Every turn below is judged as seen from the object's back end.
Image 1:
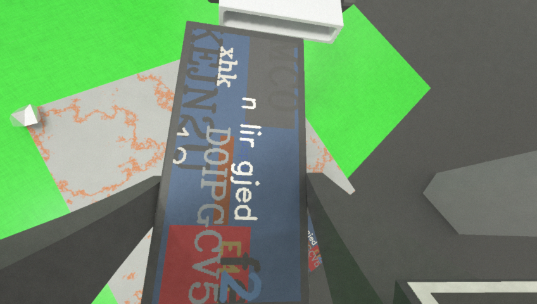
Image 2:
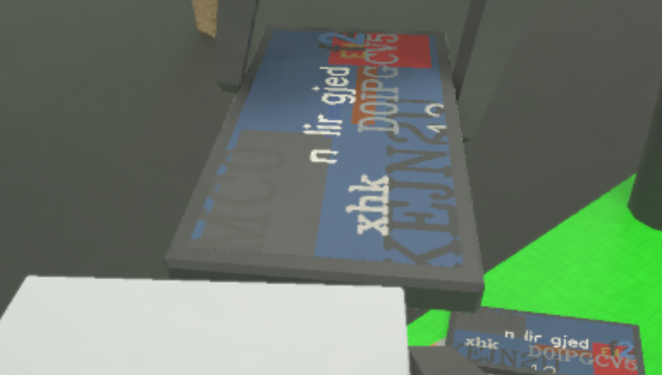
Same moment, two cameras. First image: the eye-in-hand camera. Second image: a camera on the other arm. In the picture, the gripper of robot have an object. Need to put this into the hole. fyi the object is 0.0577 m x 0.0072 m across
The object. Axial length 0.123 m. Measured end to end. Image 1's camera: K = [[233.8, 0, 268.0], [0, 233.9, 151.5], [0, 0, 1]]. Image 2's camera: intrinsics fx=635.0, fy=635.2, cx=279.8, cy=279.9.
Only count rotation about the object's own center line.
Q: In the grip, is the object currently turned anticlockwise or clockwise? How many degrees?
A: Clockwise, 11.8 degrees
